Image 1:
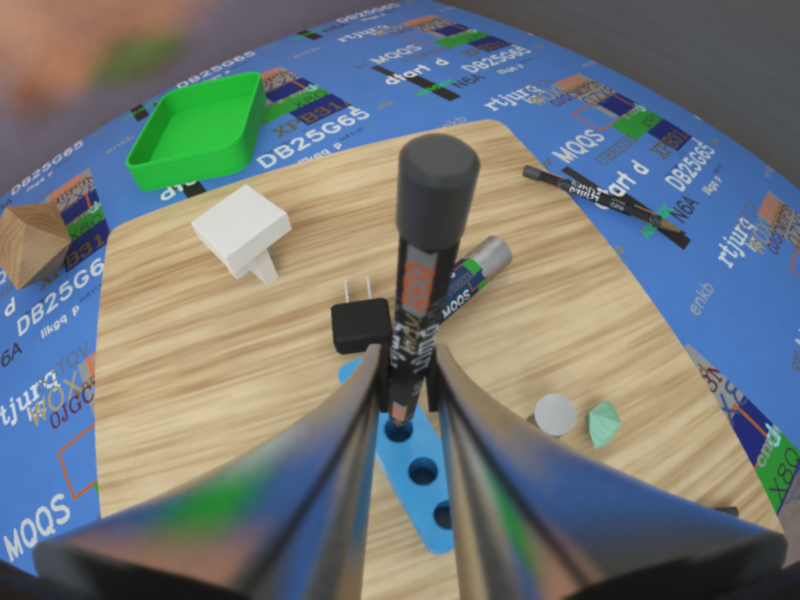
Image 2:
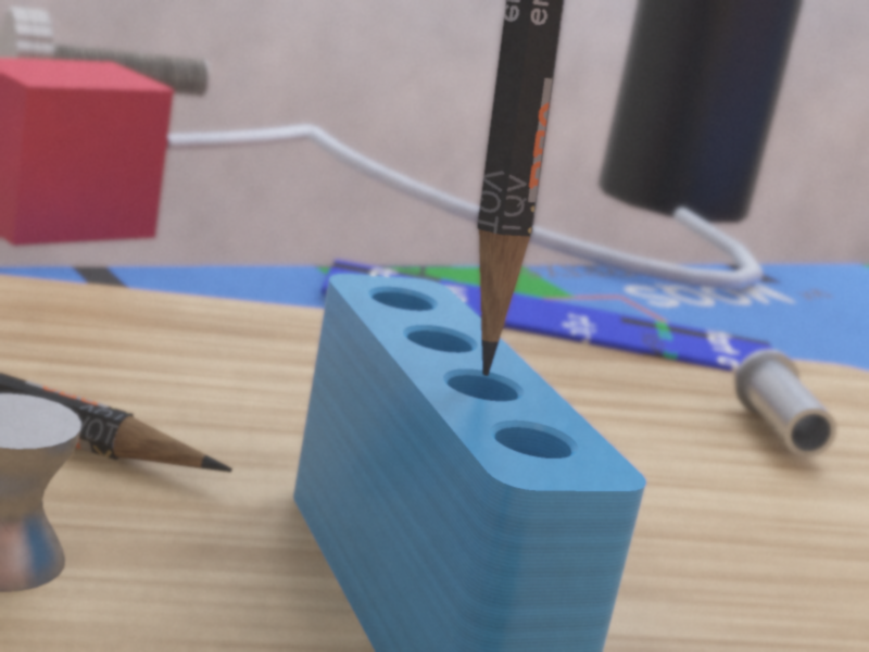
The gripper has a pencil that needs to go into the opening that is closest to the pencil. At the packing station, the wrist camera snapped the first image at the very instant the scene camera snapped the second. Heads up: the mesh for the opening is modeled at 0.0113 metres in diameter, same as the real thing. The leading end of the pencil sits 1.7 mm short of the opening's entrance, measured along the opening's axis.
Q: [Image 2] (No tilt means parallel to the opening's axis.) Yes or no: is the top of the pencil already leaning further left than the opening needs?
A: yes
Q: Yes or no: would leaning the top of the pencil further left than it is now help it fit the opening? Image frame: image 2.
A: no
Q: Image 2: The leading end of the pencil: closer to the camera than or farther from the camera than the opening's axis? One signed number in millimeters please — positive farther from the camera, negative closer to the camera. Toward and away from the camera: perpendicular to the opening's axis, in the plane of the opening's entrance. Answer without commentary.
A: -0.2
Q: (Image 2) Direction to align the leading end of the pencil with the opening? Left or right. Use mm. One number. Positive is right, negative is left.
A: 0.0
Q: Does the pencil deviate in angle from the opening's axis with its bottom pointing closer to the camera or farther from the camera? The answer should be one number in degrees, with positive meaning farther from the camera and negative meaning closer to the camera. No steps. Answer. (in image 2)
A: -5
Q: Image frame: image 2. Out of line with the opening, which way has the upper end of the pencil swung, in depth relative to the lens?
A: Away from the lens
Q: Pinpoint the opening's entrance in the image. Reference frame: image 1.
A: (398, 428)
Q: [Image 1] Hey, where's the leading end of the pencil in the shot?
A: (398, 426)
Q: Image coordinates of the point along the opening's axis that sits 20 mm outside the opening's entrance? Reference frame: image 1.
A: (396, 411)
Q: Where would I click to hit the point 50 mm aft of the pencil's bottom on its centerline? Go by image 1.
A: (404, 387)
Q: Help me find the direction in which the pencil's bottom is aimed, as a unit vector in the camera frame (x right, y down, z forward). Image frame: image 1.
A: [-0.04, 0.49, 0.87]
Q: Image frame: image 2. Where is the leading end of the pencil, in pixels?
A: (485, 375)
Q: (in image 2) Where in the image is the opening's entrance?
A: (483, 384)
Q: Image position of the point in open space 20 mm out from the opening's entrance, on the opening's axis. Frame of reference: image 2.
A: (509, 262)
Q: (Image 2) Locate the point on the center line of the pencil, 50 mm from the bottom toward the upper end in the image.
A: (529, 47)
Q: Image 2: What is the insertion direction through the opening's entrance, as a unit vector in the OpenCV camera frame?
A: [-0.18, 0.93, 0.32]
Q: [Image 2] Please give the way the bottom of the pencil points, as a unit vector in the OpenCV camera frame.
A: [-0.12, 0.97, 0.22]
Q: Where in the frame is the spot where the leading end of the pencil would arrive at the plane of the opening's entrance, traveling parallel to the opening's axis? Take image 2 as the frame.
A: (483, 385)
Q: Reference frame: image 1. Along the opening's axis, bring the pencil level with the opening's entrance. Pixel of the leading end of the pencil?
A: (398, 427)
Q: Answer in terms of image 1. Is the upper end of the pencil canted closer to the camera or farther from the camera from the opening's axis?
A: closer
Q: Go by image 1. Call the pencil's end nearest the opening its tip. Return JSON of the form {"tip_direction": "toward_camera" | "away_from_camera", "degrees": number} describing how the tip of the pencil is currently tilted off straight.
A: {"tip_direction": "away_from_camera", "degrees": 6}
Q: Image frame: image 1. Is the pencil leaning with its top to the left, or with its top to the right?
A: Top to the right
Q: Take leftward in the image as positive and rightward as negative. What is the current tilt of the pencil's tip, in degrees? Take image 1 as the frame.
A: 4°
